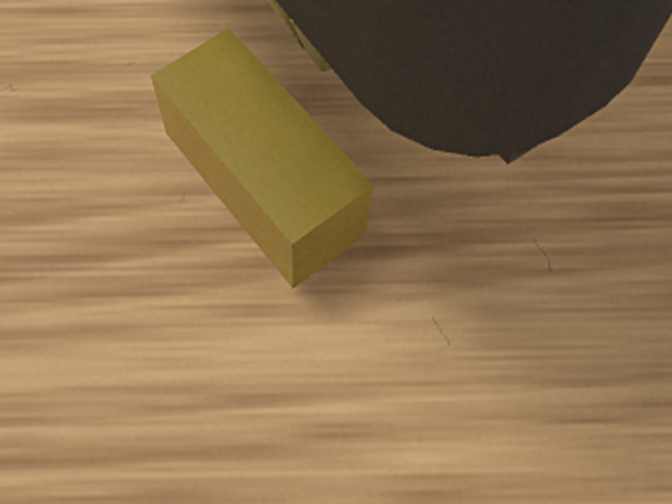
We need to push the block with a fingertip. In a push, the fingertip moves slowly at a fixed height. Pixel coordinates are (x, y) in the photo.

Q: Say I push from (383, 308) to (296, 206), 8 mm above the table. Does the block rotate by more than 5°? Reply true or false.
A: false
